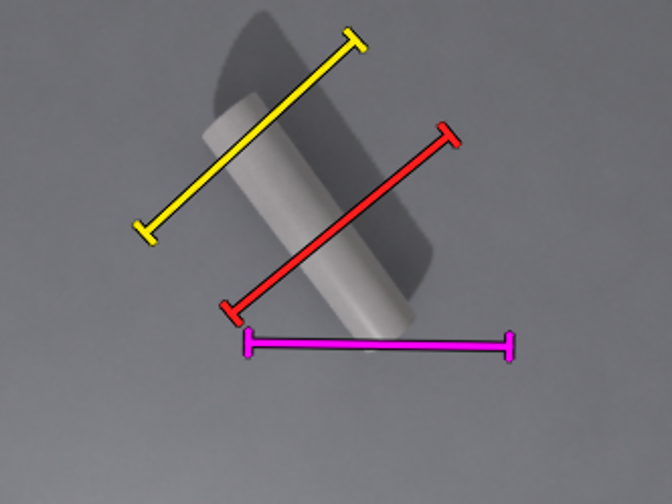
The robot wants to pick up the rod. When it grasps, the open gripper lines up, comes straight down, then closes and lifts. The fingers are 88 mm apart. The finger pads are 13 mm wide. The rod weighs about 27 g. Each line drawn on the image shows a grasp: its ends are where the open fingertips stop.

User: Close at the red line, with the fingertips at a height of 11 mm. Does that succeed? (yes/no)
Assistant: yes
